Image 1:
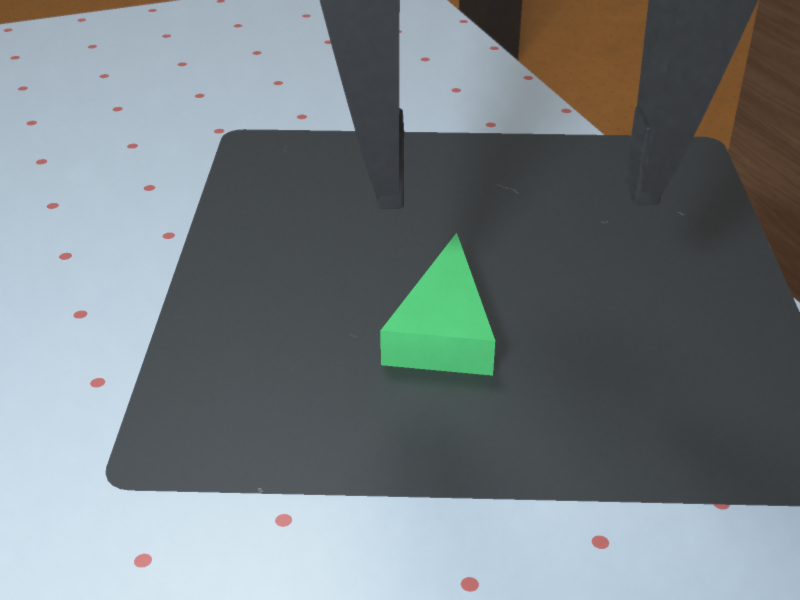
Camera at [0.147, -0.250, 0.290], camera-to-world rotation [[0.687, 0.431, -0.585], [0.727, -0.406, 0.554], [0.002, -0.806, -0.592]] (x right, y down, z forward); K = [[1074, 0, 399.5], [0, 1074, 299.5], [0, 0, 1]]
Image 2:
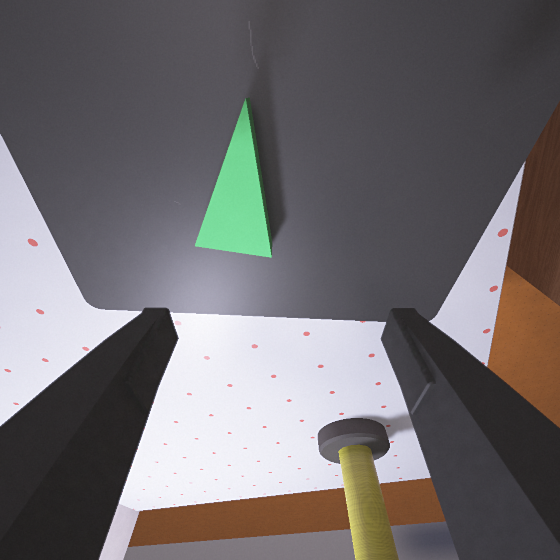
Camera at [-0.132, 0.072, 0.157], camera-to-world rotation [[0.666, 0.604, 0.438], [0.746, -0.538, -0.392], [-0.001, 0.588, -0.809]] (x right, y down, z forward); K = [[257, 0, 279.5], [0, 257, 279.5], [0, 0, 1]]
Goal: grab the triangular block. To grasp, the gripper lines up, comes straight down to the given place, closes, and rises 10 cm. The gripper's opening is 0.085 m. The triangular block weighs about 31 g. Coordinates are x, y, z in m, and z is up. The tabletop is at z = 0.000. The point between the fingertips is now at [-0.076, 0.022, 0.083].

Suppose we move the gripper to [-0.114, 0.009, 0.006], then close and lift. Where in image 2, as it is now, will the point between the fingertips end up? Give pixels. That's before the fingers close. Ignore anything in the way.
[222, 206]

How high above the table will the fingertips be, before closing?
0.006 m

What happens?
It's held firmly, and lifts cleanly.

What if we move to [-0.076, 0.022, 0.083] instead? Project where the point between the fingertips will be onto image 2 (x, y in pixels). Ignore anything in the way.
[280, 323]

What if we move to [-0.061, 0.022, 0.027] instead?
[296, 269]
